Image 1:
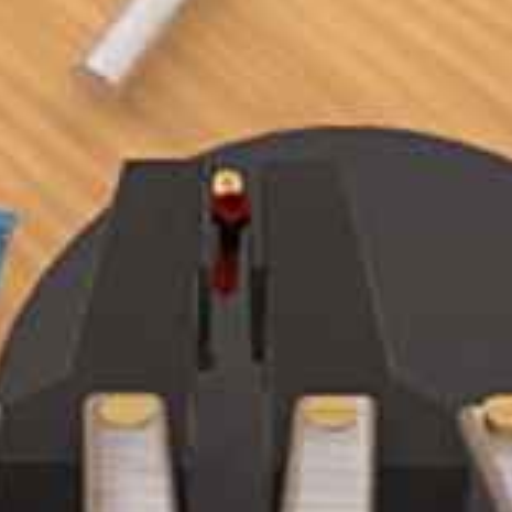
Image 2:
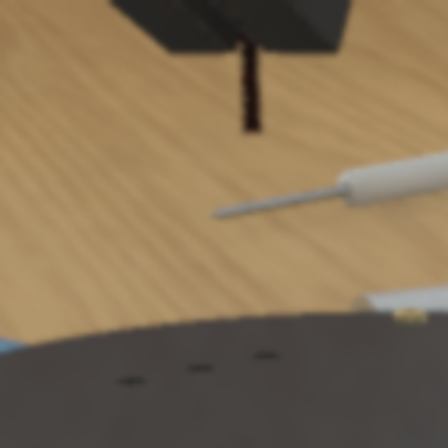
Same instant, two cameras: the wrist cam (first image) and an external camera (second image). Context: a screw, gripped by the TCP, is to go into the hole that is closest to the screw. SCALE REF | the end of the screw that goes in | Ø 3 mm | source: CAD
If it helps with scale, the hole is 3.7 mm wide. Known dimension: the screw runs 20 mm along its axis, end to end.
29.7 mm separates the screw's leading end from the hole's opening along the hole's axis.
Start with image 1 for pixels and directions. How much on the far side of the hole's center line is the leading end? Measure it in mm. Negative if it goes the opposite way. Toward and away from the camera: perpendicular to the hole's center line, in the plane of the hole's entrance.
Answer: -2.3
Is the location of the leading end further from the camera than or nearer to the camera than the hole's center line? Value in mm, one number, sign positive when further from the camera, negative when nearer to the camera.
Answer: -2.3
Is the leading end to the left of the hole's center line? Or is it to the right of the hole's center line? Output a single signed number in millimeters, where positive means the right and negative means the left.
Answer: 1.7
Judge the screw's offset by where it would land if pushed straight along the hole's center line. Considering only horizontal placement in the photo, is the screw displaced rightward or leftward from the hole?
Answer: It's displaced rightward.
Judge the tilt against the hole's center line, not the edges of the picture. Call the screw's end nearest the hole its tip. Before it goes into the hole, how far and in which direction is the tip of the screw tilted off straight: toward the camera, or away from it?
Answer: 3° toward the camera
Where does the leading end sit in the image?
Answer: [225, 287]
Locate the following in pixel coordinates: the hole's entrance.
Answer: [203, 360]
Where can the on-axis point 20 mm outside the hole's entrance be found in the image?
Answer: [210, 302]
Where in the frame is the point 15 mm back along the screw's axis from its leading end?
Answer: [230, 226]
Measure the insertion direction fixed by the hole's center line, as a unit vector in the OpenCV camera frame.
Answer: [-0.08, 0.49, 0.87]
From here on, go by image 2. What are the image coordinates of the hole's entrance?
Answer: [266, 356]
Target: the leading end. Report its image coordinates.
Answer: [252, 133]
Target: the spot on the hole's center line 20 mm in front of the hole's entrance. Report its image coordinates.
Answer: [258, 204]
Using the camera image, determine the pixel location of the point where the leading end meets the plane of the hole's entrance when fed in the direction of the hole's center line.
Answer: [264, 360]
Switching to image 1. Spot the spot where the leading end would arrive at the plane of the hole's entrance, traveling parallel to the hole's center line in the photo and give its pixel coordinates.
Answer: [212, 376]
